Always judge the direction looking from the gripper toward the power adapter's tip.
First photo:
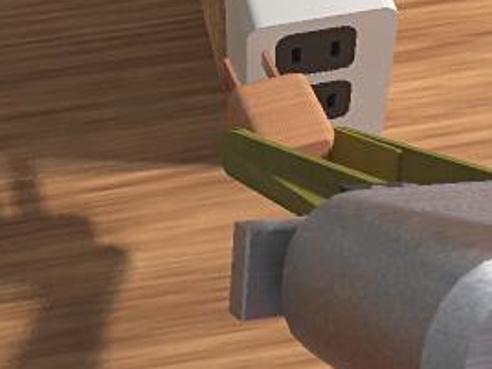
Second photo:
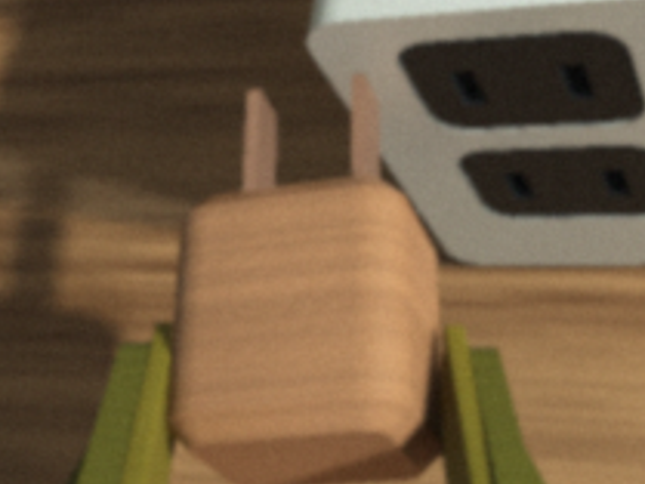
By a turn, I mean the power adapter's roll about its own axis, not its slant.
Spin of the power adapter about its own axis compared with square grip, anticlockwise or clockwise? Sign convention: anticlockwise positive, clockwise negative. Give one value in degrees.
18
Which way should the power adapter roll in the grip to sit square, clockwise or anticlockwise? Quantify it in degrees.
18° clockwise
